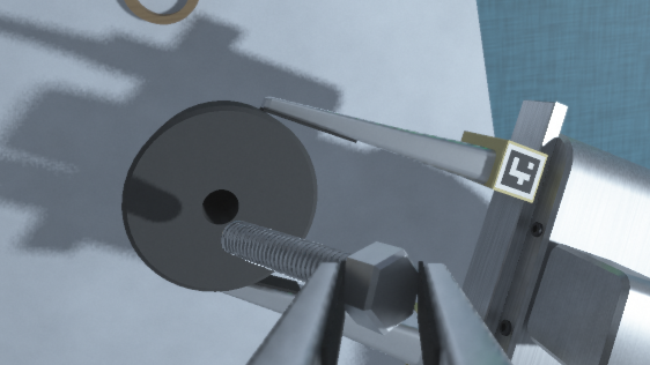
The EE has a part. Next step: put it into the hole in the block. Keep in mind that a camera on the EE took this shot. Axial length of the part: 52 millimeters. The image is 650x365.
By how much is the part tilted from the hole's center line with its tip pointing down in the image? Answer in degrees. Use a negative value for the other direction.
1

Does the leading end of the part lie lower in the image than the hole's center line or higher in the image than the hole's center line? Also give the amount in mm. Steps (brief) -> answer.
Tip at (235, 236), hole at (220, 207)
Gap along the axis ≈ 17.4 mm
Pushed straight in, it lands at (232, 218)
Its miss has a component of 12.8 px down in the image
Scale that way ≈ 3.79 px/mm
Offset = 12.8 / 3.79 = 3.4 mm
Answer: 3.4 mm lower

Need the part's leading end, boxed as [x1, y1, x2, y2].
[220, 220, 249, 253]

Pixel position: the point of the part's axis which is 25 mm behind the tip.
(300, 259)

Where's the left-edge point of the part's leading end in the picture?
(220, 240)

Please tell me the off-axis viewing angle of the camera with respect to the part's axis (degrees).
33

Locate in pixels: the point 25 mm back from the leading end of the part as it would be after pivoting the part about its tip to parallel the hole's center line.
(240, 272)

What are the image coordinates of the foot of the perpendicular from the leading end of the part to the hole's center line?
(221, 223)
